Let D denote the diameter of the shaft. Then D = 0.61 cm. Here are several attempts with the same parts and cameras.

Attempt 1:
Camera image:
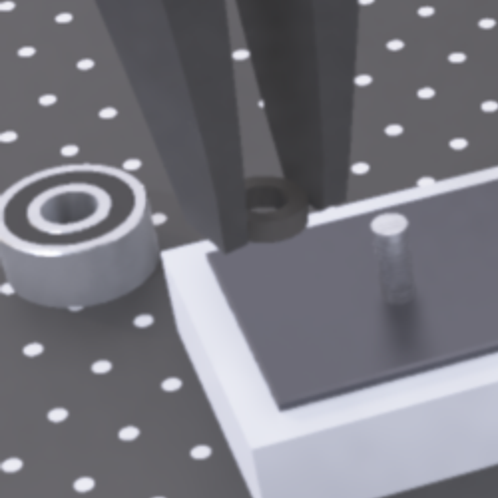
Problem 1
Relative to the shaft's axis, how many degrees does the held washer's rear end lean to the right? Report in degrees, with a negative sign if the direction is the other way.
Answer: +6
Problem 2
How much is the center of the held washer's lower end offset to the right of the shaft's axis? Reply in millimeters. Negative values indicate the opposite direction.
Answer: -20.2
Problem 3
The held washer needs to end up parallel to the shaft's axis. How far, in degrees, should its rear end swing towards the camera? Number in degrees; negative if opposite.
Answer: +3
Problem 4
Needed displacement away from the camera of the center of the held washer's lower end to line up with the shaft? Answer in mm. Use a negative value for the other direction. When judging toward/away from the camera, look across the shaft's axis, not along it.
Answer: +10.8
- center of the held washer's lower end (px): [264, 220]

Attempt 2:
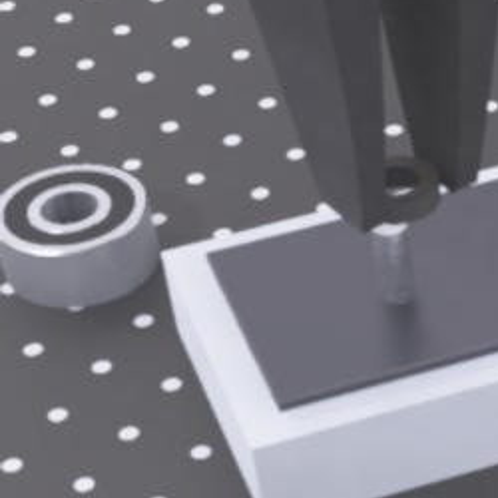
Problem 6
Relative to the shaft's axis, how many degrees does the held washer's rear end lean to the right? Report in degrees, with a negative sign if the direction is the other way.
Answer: 0
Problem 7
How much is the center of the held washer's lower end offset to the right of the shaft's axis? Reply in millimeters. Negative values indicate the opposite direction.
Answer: +2.0
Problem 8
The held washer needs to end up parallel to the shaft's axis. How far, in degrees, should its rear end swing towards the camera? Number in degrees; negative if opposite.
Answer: 0
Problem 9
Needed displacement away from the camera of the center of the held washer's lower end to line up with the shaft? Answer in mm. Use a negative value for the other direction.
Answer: +4.5
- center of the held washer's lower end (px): [398, 200]

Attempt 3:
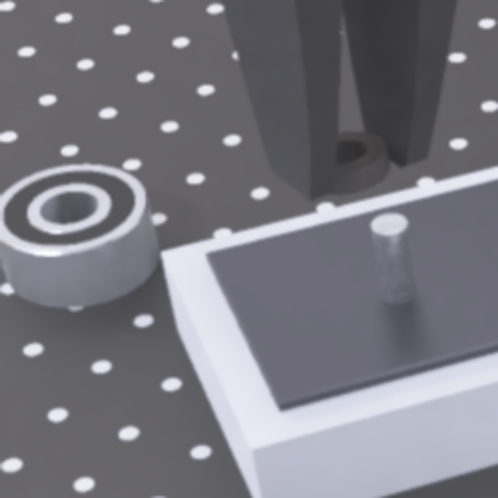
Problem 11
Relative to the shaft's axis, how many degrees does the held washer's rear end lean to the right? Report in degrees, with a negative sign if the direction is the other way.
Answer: -3
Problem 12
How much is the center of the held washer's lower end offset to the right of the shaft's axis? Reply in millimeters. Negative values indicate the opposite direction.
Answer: -5.7
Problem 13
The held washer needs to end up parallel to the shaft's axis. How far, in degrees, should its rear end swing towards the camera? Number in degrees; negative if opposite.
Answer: +6
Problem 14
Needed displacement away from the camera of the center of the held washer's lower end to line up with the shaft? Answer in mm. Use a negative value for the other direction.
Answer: +2.9
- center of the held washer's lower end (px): [347, 174]

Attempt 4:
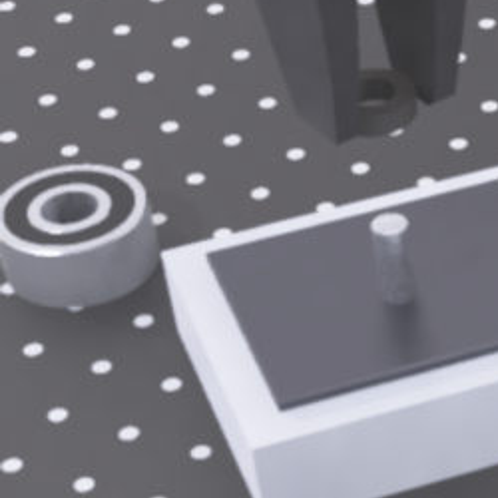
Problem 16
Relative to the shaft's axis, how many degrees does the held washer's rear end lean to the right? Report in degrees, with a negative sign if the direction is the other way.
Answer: 0
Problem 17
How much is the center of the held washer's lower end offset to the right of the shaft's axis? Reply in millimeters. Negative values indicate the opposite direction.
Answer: 0.0
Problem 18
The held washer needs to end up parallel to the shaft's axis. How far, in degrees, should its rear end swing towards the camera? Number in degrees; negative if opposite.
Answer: 0
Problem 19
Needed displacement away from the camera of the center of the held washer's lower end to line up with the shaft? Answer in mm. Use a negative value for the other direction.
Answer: 0.0
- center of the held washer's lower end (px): [374, 113]
